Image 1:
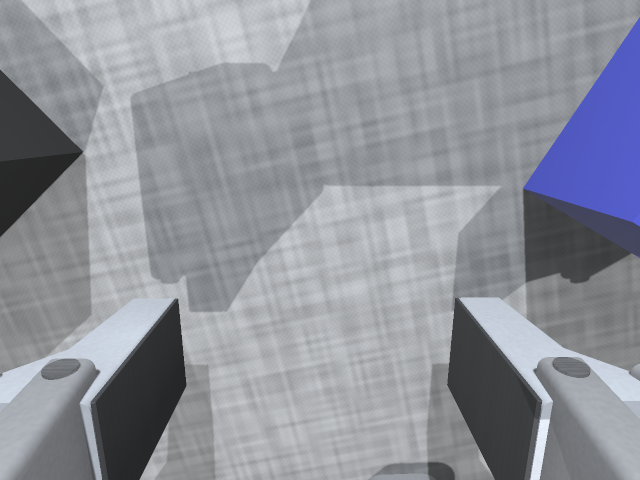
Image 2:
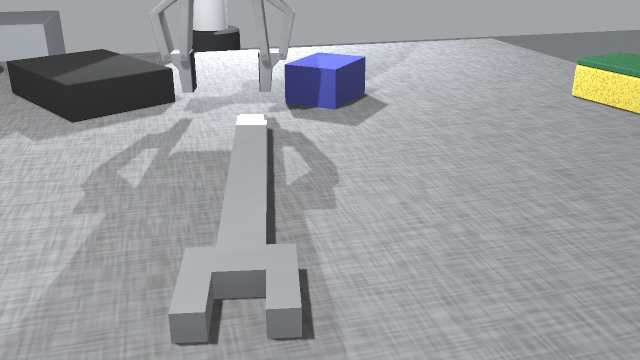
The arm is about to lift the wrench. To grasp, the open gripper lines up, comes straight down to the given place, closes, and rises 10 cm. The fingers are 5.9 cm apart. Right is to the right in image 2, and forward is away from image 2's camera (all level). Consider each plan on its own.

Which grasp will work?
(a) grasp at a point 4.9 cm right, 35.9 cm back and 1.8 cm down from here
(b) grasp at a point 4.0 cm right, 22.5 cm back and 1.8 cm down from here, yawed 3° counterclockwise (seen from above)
(b)

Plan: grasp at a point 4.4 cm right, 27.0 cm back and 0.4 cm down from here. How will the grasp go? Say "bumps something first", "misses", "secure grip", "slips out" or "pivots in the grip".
misses

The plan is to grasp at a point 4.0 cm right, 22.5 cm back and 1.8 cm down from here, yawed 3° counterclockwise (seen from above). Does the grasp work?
Yes

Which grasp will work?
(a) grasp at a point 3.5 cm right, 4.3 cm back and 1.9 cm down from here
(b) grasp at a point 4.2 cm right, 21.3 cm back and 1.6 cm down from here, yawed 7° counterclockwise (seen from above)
(b)

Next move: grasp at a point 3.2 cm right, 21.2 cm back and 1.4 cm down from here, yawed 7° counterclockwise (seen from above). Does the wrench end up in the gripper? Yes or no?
Yes

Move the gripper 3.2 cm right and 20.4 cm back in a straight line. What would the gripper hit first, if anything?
Nothing

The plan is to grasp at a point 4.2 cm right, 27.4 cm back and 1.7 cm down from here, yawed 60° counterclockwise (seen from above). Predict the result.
A finger hits the wrench on the way in.

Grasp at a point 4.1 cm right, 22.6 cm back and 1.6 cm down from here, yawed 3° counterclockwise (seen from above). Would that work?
Yes

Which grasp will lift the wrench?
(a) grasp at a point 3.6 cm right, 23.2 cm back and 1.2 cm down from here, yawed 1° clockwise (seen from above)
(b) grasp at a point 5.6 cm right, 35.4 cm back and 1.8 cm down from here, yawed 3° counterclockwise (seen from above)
(a)

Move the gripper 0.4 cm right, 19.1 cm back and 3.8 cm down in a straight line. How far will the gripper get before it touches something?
About 4.8 cm
